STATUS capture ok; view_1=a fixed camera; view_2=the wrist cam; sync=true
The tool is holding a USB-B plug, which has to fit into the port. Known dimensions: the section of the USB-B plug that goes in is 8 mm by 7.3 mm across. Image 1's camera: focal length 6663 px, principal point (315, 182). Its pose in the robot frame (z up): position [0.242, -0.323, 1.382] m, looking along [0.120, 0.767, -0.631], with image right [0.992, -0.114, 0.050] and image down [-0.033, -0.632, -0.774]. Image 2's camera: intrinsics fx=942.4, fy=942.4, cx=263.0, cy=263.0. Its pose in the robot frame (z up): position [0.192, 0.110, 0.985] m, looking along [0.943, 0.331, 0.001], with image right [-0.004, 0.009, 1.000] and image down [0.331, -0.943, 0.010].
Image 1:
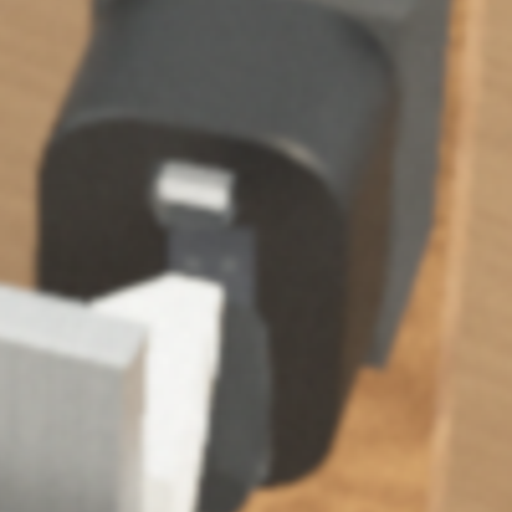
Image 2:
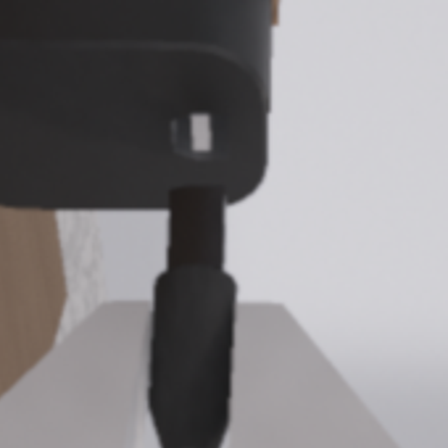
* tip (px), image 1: (208, 256)
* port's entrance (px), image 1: (191, 198)
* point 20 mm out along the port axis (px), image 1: (140, 328)
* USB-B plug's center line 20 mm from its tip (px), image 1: (211, 392)
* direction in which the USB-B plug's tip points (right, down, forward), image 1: [-0.02, -0.63, 0.78]
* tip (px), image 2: (198, 198)
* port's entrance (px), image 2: (200, 137)
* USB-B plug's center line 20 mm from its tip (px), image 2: (194, 339)
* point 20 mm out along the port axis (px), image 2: (192, 250)
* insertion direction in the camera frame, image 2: [0.01, -0.78, 0.63]
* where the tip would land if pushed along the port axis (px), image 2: (201, 156)
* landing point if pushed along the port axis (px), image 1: (228, 205)

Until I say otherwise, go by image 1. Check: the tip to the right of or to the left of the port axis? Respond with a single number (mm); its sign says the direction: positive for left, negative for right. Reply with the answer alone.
-3.5
